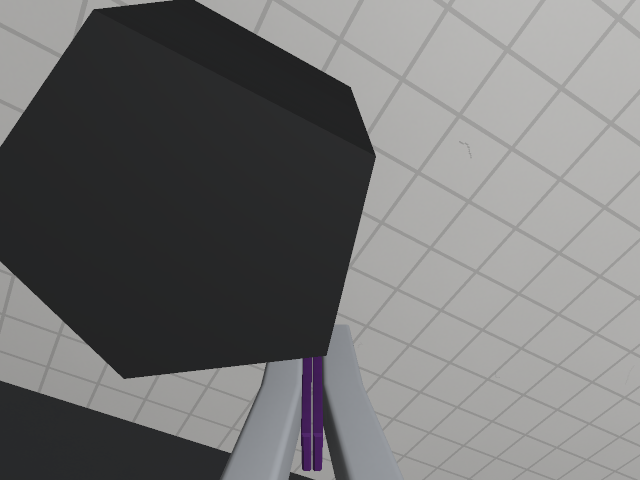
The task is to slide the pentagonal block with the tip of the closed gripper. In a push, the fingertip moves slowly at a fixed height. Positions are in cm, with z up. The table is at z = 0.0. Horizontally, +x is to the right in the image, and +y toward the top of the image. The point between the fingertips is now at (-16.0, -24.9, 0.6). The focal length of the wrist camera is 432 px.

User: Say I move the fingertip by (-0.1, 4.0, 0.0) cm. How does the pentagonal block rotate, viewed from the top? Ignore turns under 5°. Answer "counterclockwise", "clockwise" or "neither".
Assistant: counterclockwise

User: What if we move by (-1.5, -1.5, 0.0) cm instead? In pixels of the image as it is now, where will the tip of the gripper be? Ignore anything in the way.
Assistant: (258, 385)
